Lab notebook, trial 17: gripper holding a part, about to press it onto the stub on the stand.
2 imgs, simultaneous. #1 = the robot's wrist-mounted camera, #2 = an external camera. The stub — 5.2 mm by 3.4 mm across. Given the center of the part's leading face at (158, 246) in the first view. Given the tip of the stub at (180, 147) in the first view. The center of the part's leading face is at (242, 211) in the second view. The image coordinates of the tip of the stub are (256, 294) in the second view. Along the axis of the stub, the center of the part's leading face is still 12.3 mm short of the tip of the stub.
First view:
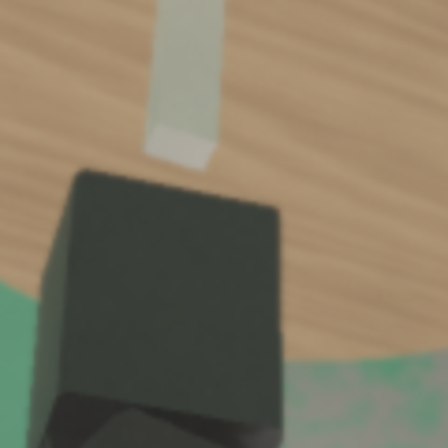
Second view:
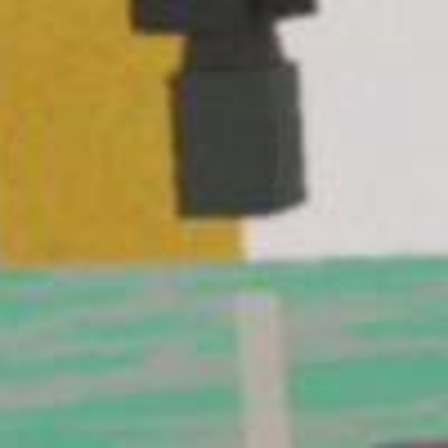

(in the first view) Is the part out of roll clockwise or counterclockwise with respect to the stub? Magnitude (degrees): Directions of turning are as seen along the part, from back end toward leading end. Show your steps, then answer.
Across its leading end, its midline runs from (56, 226) to (258, 266)
Matched to the stub, that would run from (59, 219) to (254, 272)
So it's rolled about 6° counterclockwise
Answer: counterclockwise, 6°
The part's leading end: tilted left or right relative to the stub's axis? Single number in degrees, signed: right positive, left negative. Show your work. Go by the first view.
Leading end at (158, 246)
10 mm back along its center line: (154, 345)
If it were straight, that would be at (151, 339)
The difference has a component of 3.4 px right
At about 13.47 px/mm, that's 3.4 / 13.47 = 0.3 mm
Its back end leans asin(0.3 / 10) = 2° that way, so its leading end points left
Answer: -2
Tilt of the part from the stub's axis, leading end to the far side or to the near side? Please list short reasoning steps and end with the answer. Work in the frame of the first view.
If it were straight, the part would be seen about 44° from end-on
It's seen about 47° from end-on
Its back end leans 47 - 44 = 3° to the far side, so its leading end points to the near side
Answer: near side
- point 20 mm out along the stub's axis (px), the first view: (168, 322)
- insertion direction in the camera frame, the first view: [0.00, -0.66, 0.75]
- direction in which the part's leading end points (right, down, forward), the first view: [-0.02, -0.70, 0.71]
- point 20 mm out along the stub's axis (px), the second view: (245, 159)
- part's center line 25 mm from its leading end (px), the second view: (231, 42)
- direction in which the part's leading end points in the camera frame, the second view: [0.08, 0.96, 0.26]
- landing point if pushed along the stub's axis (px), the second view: (248, 294)
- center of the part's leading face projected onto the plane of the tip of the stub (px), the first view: (166, 142)
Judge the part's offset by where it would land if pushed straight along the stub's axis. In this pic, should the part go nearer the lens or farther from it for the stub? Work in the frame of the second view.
Nearer
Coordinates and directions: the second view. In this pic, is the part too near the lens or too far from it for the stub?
Too far
